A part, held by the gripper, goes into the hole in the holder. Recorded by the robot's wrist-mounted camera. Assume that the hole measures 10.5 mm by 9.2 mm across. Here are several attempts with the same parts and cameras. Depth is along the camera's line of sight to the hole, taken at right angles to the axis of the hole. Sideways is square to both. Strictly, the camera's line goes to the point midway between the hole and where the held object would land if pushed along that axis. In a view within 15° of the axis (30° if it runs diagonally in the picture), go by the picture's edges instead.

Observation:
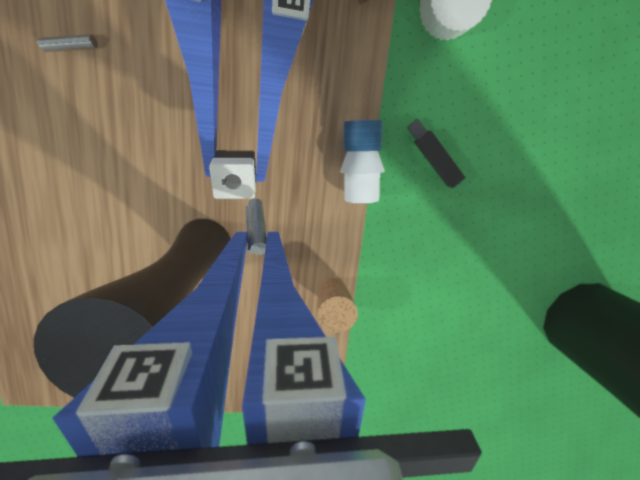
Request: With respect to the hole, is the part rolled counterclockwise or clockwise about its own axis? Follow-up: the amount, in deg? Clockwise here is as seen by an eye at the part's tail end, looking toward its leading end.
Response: 19° counterclockwise
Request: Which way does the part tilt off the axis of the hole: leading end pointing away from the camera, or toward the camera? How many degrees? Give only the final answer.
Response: 9° toward
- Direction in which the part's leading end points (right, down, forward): [-0.19, -0.70, 0.69]

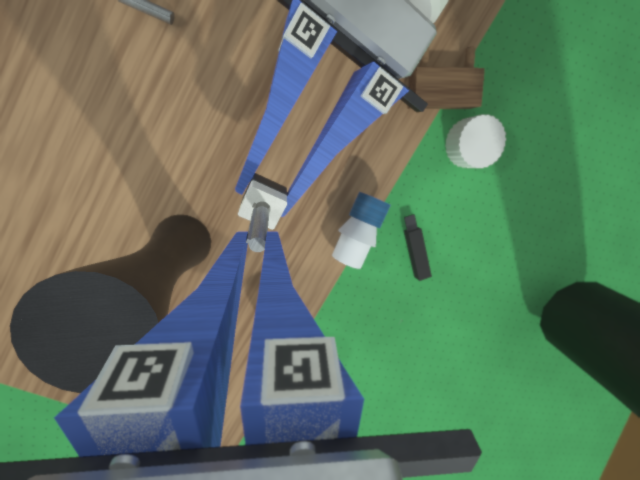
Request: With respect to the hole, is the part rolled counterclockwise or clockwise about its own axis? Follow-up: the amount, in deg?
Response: 0°
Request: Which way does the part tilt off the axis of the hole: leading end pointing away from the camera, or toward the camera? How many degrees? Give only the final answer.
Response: 0°
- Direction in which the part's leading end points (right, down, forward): [-0.09, -0.51, 0.85]

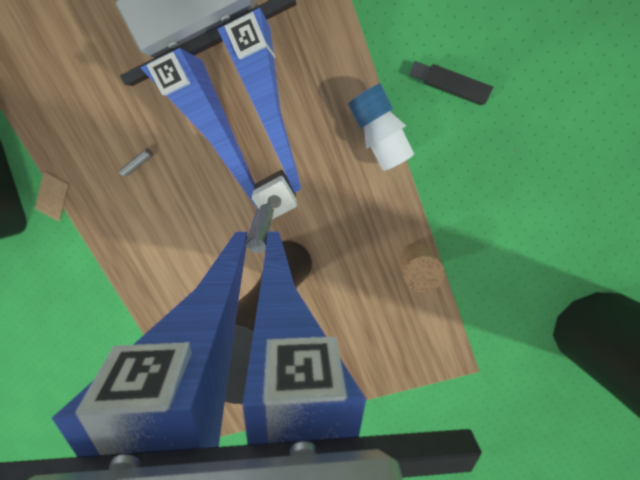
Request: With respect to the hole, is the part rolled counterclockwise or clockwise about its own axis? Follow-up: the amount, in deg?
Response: 30° clockwise
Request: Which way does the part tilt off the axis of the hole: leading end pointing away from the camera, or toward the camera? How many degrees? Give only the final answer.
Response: 5° toward
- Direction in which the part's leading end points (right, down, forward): [0.00, -0.57, 0.82]

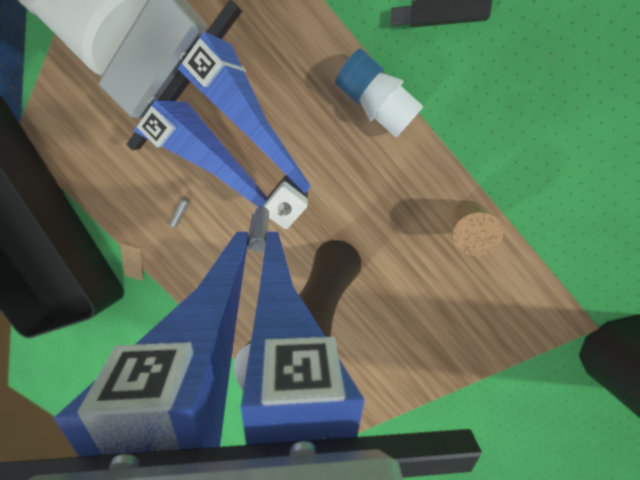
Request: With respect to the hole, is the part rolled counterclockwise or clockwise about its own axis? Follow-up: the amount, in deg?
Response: 35° clockwise
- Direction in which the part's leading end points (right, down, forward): [-0.09, -0.51, 0.85]

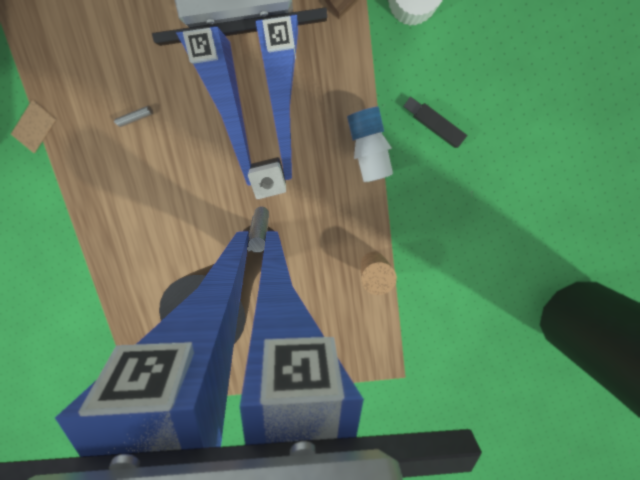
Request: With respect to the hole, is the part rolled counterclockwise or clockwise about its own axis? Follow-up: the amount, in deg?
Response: 14° counterclockwise
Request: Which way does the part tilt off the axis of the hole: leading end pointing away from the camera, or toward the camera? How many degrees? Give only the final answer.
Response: 0°
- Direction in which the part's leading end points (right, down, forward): [-0.09, -0.51, 0.85]

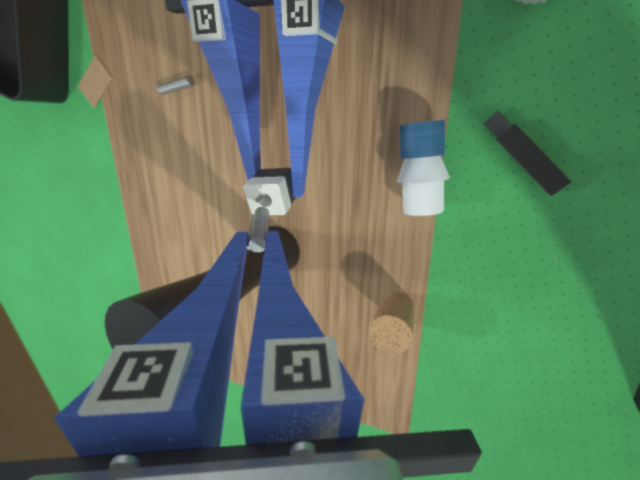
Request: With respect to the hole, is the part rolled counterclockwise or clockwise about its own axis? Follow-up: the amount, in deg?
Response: 9° counterclockwise
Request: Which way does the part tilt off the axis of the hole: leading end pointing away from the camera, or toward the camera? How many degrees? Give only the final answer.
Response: 17° away
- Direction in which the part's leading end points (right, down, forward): [-0.09, -0.51, 0.85]
